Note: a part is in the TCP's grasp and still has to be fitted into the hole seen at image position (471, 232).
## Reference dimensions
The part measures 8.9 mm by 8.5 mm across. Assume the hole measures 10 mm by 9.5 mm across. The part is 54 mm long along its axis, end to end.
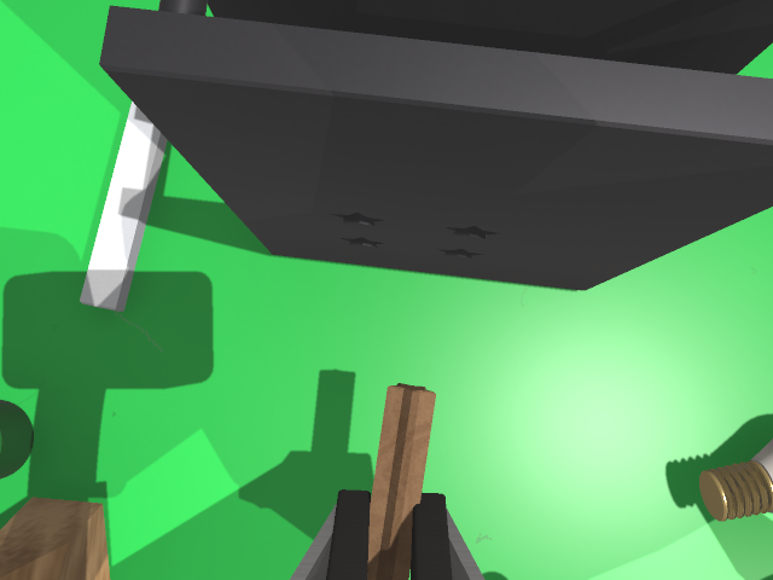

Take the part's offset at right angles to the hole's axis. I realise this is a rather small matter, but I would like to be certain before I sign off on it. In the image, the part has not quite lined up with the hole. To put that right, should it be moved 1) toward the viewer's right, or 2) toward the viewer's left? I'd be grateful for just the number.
1

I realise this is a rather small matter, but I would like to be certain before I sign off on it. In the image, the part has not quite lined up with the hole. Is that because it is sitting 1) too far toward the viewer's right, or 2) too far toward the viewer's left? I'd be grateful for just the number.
2

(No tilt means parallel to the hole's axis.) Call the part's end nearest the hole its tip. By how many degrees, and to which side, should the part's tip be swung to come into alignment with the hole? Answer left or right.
2 degrees, left

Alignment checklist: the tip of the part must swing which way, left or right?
left

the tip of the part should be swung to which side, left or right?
left

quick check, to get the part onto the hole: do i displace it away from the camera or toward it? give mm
toward the camera, 5.1 mm

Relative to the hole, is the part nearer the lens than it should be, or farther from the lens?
Farther

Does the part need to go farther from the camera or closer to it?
Closer to the camera, by 5.1 mm.

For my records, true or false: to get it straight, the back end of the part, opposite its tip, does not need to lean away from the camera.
True
